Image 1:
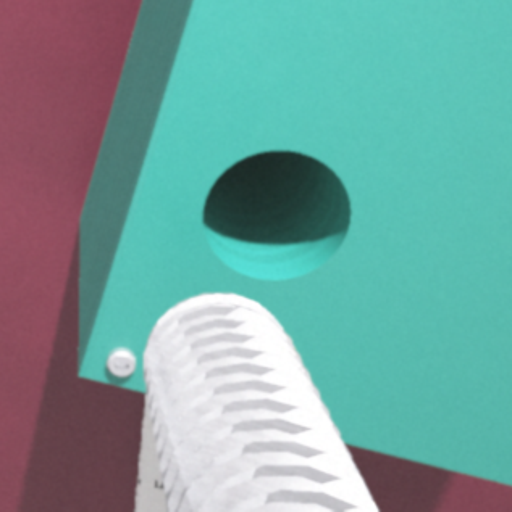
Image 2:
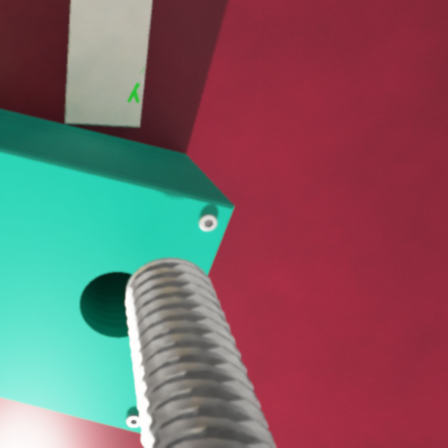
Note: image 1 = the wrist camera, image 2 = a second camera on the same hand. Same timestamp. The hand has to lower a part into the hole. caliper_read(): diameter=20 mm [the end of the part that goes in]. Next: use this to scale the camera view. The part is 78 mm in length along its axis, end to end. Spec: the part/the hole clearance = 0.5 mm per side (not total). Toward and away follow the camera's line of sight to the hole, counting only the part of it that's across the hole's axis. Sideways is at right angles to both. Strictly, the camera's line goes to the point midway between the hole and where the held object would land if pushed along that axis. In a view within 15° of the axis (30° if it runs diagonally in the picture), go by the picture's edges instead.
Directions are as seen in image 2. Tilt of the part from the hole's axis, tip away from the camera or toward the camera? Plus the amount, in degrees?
Toward, 6°
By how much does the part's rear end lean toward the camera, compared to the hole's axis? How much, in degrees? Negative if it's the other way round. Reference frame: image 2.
-6
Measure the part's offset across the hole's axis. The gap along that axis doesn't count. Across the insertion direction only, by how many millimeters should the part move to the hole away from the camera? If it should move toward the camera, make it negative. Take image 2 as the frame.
+11 mm
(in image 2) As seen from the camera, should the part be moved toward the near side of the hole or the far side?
far
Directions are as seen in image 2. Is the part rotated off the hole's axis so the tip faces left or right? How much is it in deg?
Right, 3°
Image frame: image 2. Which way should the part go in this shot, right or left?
It should go left.
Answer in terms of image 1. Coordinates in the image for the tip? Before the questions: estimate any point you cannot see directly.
(216, 358)
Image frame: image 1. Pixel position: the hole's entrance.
(276, 216)
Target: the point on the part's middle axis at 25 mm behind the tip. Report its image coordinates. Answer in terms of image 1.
(263, 497)
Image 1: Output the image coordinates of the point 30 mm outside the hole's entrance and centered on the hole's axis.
(341, 355)
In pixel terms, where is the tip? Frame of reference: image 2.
(167, 290)
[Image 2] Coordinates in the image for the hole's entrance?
(117, 305)
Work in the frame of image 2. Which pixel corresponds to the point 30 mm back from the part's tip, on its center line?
(197, 408)
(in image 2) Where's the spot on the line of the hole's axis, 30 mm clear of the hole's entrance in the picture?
(130, 391)
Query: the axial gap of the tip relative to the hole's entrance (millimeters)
14 mm
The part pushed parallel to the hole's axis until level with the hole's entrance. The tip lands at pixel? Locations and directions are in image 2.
(157, 261)
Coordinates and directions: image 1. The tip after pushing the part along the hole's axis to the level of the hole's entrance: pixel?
(201, 297)
